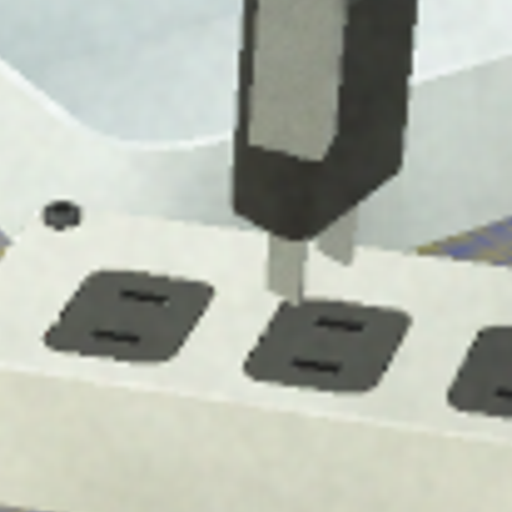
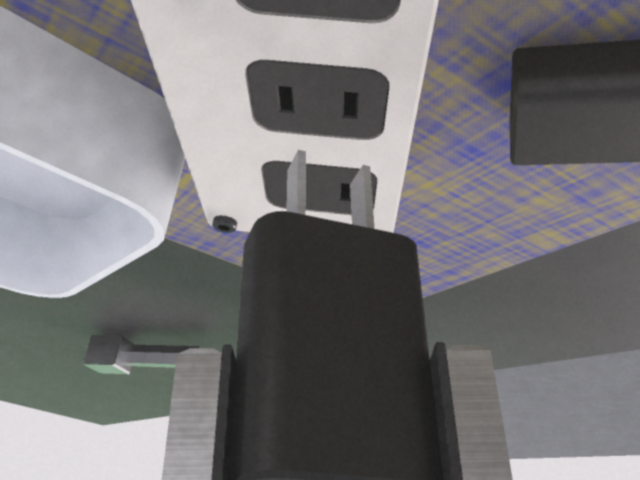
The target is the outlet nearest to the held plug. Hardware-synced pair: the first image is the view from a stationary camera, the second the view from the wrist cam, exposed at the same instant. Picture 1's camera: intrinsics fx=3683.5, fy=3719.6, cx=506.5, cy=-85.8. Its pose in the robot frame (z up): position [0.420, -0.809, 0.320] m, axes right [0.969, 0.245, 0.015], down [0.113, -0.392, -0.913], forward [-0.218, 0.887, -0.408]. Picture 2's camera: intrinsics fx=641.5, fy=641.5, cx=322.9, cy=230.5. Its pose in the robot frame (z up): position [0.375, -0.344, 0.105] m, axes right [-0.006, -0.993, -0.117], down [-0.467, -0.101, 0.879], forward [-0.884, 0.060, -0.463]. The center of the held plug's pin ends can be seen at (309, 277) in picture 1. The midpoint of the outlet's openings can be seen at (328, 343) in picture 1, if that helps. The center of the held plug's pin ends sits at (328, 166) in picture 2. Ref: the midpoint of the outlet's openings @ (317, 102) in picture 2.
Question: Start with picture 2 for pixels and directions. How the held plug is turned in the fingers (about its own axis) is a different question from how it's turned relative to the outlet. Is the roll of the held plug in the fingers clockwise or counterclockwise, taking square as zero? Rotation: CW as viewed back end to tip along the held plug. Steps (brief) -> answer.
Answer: Across its tip, its midline runs from (292, 158) to (363, 174)
Square in the fingers, that would run from (290, 167) to (366, 166)
So it's rolled about 20° clockwise
So: Clockwise

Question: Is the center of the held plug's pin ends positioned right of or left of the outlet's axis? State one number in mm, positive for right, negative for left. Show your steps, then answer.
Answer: Tip at (328, 166), outlet at (317, 102)
Gap along the axis ≈ 13.4 mm
Pushed straight in, it lands at (336, 110)
Its miss has a component of 19.9 px right
Scale that way ≈ 5.1 px/mm
Offset = 19.9 / 5.1 = 3.9 mm
So: 3.9

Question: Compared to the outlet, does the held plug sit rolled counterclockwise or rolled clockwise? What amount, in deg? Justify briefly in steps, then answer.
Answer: Across its tip, its midline runs from (292, 158) to (363, 174)
Matched to the outlet, that would run from (290, 167) to (366, 166)
So it's rolled about 20° clockwise
So: 20° clockwise

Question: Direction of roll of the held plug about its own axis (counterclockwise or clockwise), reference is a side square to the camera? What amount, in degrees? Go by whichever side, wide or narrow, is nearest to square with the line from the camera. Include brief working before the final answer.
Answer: Across its tip, its midline runs from (292, 158) to (363, 174)
Square to the camera, that would run from (290, 167) to (366, 166)
So it's rolled about 21° clockwise
So: 21° clockwise

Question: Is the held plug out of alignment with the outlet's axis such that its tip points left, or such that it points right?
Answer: Left

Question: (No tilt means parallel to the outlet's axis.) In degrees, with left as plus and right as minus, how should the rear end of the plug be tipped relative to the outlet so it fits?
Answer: +7°

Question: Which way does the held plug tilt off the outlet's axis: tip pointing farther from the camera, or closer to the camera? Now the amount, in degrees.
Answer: 7° farther

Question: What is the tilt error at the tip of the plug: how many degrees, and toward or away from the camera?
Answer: 7° away from the camera

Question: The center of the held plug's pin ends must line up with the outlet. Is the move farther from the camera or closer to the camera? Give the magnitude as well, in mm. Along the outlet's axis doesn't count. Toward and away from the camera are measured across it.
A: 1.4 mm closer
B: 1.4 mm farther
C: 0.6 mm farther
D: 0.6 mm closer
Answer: A

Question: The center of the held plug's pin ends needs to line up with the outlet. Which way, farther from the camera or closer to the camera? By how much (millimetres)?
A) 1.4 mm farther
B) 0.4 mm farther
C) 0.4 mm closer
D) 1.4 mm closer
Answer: D
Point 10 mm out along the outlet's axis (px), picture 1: (327, 287)
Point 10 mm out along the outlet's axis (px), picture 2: (310, 144)
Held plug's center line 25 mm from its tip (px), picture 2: (331, 283)
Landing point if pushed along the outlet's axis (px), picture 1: (310, 354)
